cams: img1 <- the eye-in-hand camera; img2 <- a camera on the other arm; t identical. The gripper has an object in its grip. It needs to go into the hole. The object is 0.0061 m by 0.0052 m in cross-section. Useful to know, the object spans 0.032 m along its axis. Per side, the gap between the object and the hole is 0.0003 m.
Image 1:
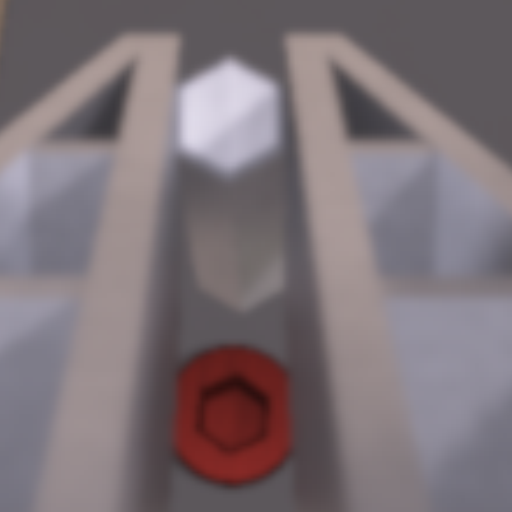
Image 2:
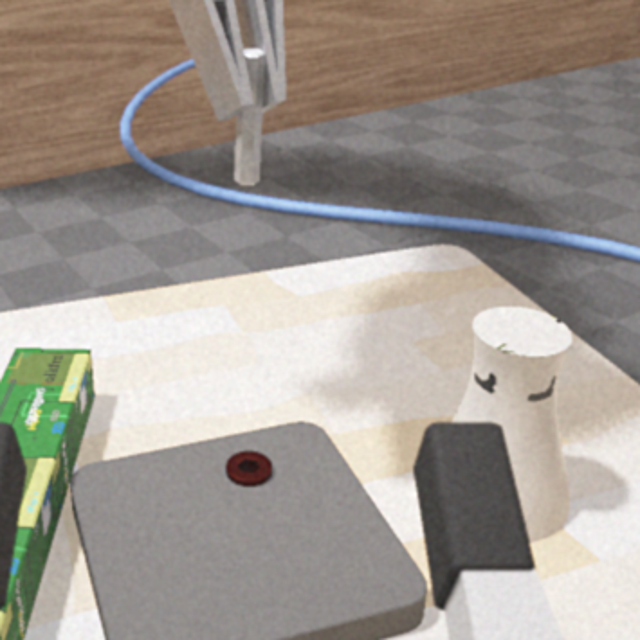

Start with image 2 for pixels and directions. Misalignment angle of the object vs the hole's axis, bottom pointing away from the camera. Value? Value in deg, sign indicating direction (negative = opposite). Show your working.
If it were straight, the object would be seen about 68° from end-on
It's seen about 67° from end-on
Its upper end leans 68 - 67 = 1° toward the camera, so its bottom points away from the camera
Final answer: +1

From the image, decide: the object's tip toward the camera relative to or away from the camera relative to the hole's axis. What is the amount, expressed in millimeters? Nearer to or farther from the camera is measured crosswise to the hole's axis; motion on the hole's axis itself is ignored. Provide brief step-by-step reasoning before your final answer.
Bottom at [246, 181], hole at [249, 464]
Gap along the axis ≈ 86.7 mm
Pushed straight in, it lands at [245, 462]
Its miss has a component of 2.4 px away from the camera
Scale that way ≈ 2.28 px/mm
Offset = 2.4 / 2.28 = 1.1 mm
Final answer: Away, 1.1 mm

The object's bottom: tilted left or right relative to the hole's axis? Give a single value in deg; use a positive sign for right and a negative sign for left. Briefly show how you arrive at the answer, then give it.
Bottom at [246, 181]
30 mm back along its center line: [251, 62]
If it were straight, that would be at [247, 61]
The difference has a component of 4.3 px right
At about 4.32 px/mm, that's 4.3 / 4.32 = 1.0 mm
Its upper end leans asin(1.0 / 30) = 2° that way, so its bottom points left
Final answer: -2
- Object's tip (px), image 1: [242, 262]
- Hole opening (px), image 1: [233, 413]
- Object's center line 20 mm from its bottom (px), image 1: [234, 181]
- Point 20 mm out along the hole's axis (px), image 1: [233, 386]
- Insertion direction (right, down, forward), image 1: [0.00, 0.35, 0.94]
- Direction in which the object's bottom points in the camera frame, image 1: [0.02, 0.38, 0.93]
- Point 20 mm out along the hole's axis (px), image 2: [249, 406]
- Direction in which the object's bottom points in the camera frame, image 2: [-0.02, 0.90, 0.44]
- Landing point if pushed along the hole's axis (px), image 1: [238, 428]
